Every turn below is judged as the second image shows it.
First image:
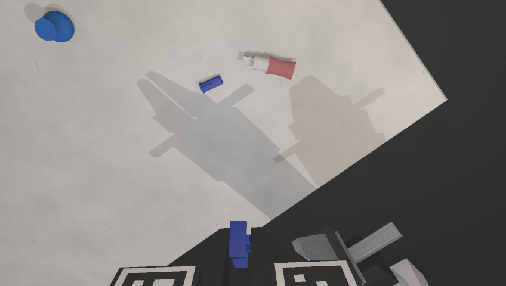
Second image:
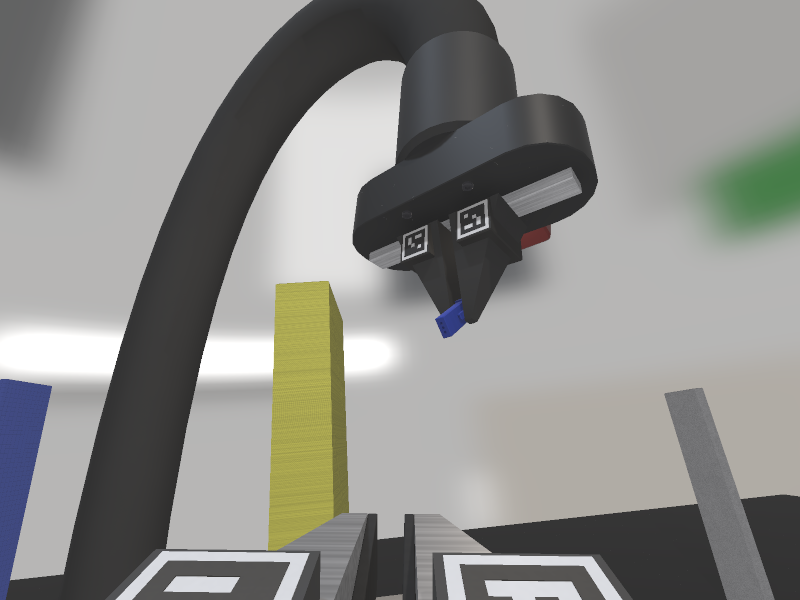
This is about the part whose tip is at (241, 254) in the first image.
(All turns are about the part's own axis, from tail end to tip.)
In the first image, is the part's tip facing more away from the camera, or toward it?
Away

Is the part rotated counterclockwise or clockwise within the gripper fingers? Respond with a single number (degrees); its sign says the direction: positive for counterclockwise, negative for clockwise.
2.4
